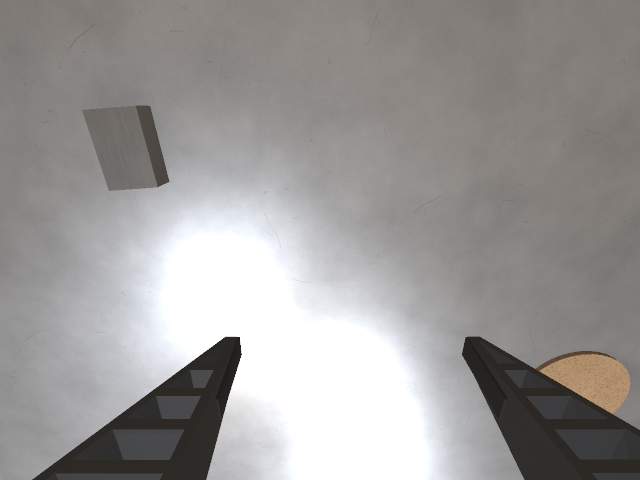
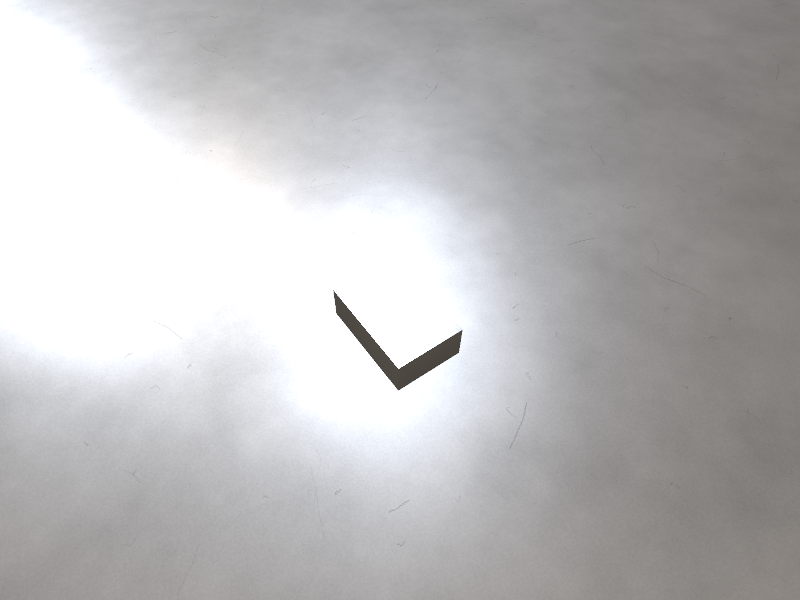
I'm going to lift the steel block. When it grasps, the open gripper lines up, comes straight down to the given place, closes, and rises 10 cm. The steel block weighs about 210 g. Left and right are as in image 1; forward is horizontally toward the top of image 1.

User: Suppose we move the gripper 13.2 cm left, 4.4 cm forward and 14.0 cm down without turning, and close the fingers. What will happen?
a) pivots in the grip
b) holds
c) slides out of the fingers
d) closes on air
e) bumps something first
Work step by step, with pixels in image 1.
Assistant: Open fingertips: (82, 146) and (185, 146)
Their height above the table: 0.2 cm
Way in: clear.
The fingers overlap it by 1.5 cm from their tips.
Width at the pads: 3.2 cm
Once gripped, the pads press on it head-on.
Weight: about 210 g
Center of mass: (129, 148), 0.1 cm horizontally from the middle of where it's gripped
The pads can hold that.
Answer: b

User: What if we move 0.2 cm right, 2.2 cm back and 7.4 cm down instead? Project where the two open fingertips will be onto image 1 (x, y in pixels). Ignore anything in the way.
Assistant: (279, 283) and (404, 283)

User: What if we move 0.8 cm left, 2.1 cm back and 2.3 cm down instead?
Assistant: (237, 348) and (408, 348)

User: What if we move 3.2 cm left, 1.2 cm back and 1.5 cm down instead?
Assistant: (164, 342) and (351, 342)

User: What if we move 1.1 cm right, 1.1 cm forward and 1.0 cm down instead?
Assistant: (278, 296) and (490, 296)
